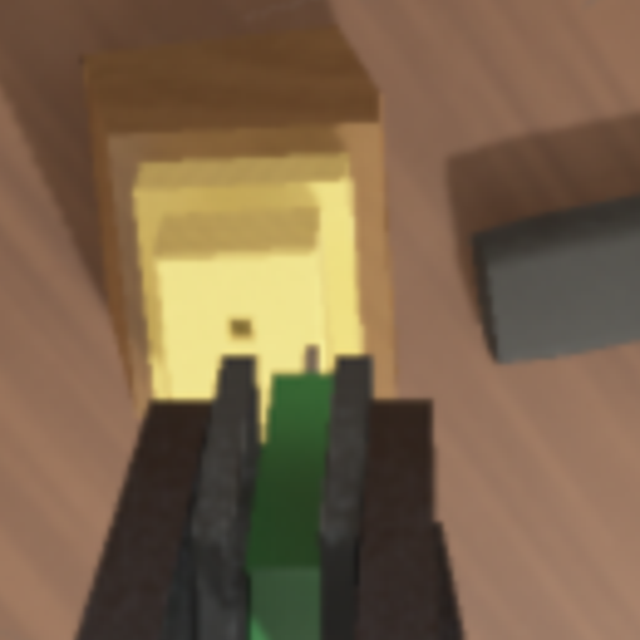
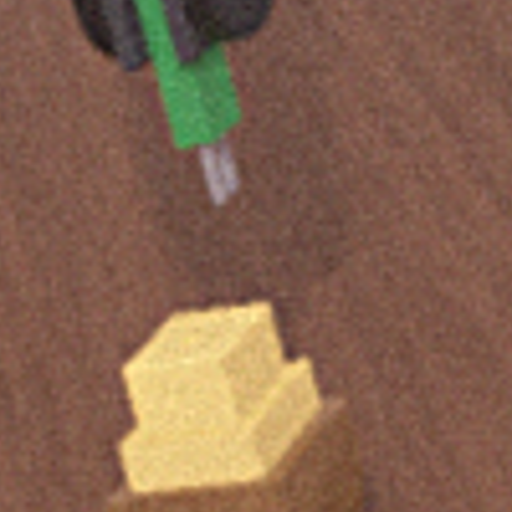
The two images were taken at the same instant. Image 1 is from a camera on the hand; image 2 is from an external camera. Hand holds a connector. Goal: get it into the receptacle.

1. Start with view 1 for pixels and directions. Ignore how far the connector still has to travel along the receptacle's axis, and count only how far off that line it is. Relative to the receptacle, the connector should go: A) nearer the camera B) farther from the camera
B
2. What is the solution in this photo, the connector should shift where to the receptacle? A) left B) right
A
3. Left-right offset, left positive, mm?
-5.1 mm
